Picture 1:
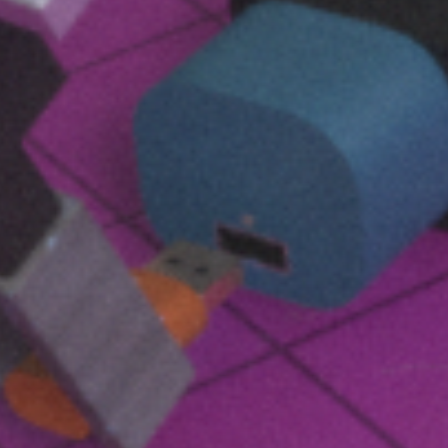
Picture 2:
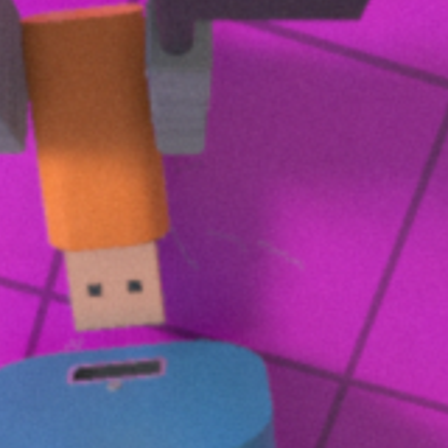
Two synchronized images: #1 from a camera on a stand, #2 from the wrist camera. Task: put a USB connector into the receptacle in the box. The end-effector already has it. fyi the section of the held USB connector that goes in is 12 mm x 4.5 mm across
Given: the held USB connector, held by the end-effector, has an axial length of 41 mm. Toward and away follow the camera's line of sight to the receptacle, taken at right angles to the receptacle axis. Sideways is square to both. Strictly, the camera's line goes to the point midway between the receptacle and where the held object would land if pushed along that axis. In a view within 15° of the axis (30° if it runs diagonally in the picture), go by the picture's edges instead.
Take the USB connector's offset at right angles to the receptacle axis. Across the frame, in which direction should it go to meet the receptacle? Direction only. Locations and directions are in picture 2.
left
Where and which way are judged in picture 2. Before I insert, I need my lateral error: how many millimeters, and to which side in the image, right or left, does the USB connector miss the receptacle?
1 mm, right
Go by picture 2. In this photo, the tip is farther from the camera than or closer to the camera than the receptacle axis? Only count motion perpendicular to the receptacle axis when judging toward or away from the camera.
Closer
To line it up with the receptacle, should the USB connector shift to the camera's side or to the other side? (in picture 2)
the other side
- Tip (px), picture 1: [211, 259]
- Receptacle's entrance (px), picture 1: [252, 248]
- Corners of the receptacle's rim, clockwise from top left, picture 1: [217, 225], [284, 245], [286, 271], [220, 250]
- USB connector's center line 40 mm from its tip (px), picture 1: [53, 399]
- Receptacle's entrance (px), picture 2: [116, 370]
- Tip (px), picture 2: [120, 321]
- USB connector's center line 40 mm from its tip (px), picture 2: [82, 24]
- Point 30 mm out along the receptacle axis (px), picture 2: [89, 163]
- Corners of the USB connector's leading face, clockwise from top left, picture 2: [78, 319], [165, 311], [164, 323], [75, 332]
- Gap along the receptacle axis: 8 mm
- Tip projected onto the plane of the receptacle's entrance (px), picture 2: [128, 377]
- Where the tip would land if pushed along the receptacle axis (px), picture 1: [241, 231]
